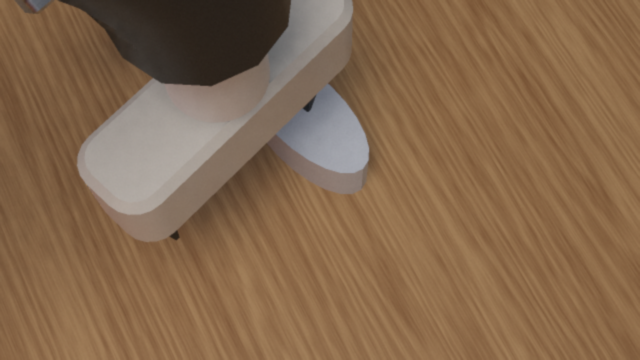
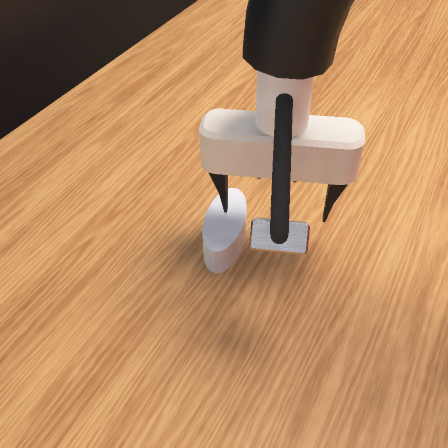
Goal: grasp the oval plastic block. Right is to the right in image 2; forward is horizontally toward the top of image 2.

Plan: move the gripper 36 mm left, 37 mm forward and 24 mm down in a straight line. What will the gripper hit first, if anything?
The oval plastic block
